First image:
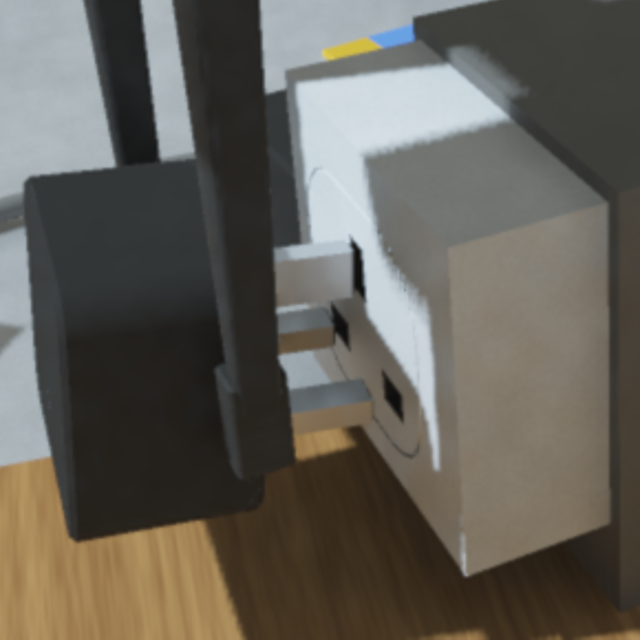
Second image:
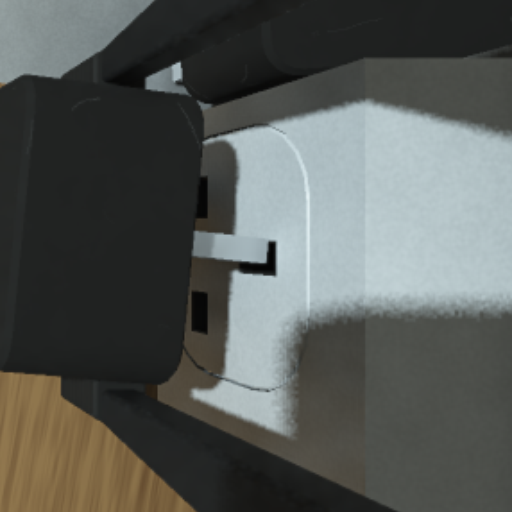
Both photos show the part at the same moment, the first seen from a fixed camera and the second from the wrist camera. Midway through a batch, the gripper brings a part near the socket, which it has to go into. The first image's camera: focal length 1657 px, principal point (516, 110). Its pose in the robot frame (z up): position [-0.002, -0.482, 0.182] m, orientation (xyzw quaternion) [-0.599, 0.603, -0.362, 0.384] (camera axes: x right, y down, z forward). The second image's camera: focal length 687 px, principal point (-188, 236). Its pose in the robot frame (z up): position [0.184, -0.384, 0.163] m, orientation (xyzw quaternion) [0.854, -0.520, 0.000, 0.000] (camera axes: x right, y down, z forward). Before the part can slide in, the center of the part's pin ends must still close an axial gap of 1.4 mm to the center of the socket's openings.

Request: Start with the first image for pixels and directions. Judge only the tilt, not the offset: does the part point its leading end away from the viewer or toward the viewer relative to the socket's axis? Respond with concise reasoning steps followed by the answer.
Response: If it were straight, the part would be seen about 74° from end-on
It's seen about 76° from end-on
Its back end leans 76 - 74 = 2° away from the viewer, so its leading end points toward the viewer
Final answer: Toward
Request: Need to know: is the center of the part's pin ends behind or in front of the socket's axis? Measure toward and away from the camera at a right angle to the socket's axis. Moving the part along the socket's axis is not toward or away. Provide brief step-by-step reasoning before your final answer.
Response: The first image: leading end at (350, 310), socket at (361, 309)
The second image: leading end at (221, 249), socket at (229, 256)
Let g be the gap along the axis, d the offset away from the first image's camera, and s the offset downward in the first image
s ≈ -0.5 mm
In the first image it looks 1.6 mm out along the axis: 0.96 g + 0.28 d = 1.6
In the second image it looks -1.2 mm across the axis (down is positive): -0.84 d + 0.54 s = -1.2
Solving: g = 1.3 mm, d = 1.1 mm
Final answer: Behind
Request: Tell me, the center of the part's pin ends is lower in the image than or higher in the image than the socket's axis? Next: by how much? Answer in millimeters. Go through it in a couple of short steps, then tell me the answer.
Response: Leading end at (350, 310), socket at (361, 309)
Gap along the axis ≈ 1.4 mm
Pushed straight in, it lands at (358, 307)
Its miss has a component of 2.9 px toward the top of the picture
Scale that way ≈ 6.44 px/mm
Offset = 2.9 / 6.44 = 0.5 mm
Final answer: Higher, 0.5 mm
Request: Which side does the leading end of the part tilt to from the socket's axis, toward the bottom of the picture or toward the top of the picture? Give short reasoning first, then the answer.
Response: Leading end at (350, 310)
30 mm back along its center line: (156, 337)
If it were straight, that would be at (162, 364)
The difference has a component of 27.4 px toward the top of the picture
At about 6.72 px/mm, that's 27.4 / 6.72 = 4.1 mm
Its back end leans asin(4.1 / 30) = 8° that way, so its leading end points toward the bottom of the picture
Final answer: Down
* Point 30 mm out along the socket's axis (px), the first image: (173, 364)
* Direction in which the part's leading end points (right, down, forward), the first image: [0.93, -0.10, 0.35]
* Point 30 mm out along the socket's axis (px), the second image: (61, 256)
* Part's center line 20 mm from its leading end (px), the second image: (115, 238)
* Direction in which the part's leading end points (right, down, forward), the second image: [0.99, 0.10, 0.10]
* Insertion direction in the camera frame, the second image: [1.00, 0.00, 0.00]
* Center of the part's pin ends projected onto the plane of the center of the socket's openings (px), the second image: (228, 249)
